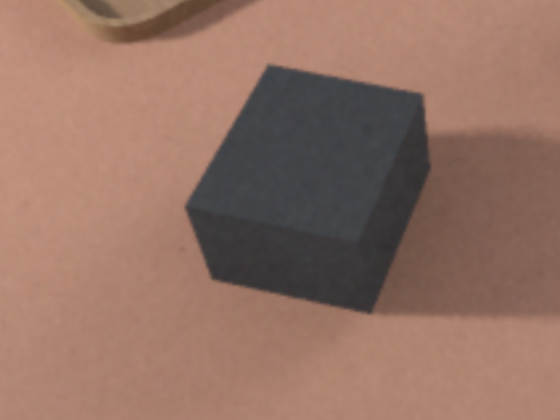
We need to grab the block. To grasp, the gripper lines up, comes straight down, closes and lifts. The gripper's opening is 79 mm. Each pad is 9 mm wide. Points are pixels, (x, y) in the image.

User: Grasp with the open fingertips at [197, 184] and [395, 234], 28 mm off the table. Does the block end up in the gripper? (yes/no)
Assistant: yes
